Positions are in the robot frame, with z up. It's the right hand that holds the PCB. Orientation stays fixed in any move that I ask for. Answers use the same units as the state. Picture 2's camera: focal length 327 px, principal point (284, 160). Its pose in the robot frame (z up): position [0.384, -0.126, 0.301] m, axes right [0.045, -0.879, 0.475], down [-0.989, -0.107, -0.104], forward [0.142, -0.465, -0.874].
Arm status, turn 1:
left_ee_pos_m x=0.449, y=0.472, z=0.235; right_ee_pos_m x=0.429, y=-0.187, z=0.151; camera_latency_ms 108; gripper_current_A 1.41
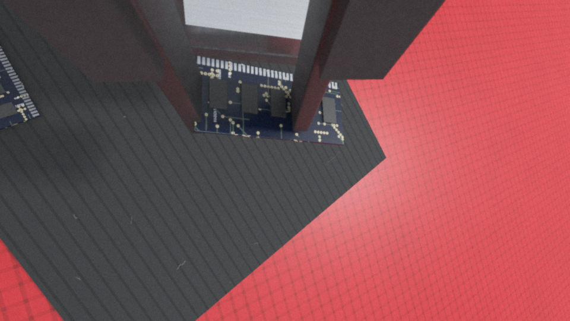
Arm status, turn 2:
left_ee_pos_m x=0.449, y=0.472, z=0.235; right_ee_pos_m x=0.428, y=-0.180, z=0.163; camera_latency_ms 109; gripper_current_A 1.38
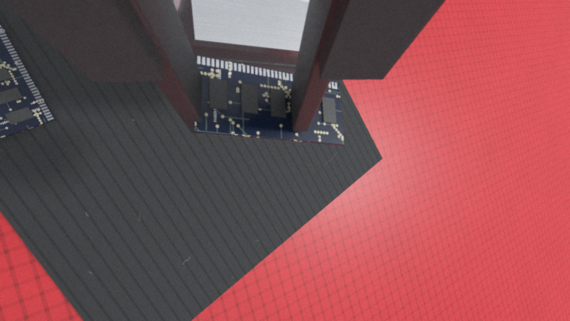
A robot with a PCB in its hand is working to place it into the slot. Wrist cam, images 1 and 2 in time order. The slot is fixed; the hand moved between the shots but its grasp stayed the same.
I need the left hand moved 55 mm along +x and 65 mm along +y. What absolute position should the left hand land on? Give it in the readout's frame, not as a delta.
x=0.504, y=0.537, z=0.235
